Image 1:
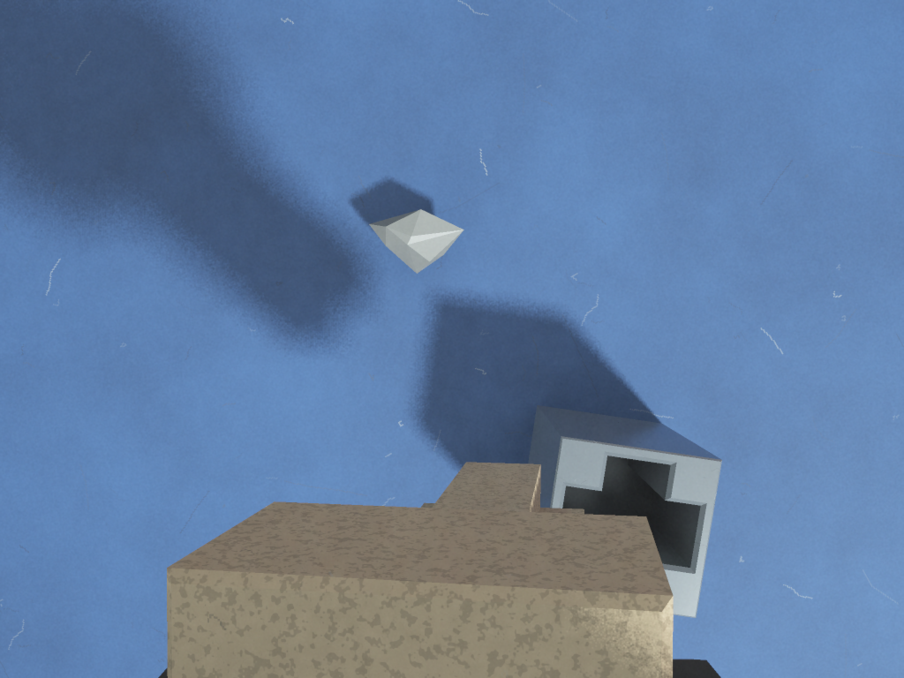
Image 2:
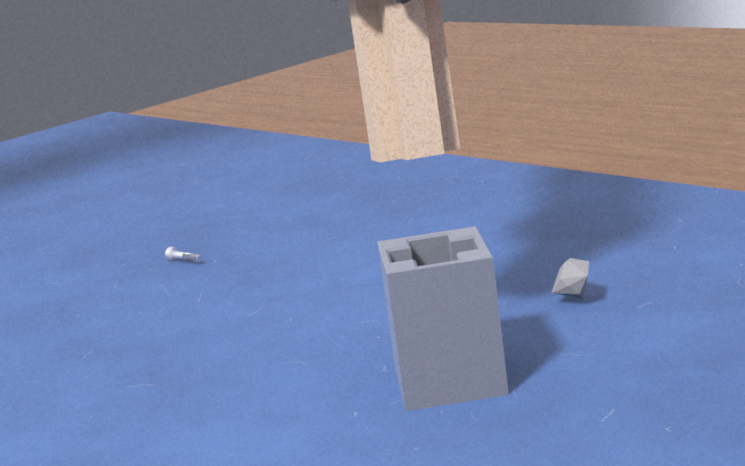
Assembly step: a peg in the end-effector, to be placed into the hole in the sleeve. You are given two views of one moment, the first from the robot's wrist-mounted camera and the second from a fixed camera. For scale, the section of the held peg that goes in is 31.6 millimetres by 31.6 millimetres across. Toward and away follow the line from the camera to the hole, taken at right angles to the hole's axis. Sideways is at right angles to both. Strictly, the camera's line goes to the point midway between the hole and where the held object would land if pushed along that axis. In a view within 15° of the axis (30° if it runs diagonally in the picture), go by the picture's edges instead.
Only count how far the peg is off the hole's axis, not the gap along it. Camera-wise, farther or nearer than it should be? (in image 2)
Farther

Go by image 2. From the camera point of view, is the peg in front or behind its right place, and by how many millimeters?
Behind, 31.5 mm

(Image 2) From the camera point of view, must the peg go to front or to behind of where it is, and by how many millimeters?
To front, 31.5 mm

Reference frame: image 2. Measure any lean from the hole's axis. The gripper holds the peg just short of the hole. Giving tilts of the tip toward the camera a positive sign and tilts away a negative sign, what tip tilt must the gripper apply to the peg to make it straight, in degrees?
-9°

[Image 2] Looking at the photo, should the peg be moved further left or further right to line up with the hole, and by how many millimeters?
Further right, 2.0 mm
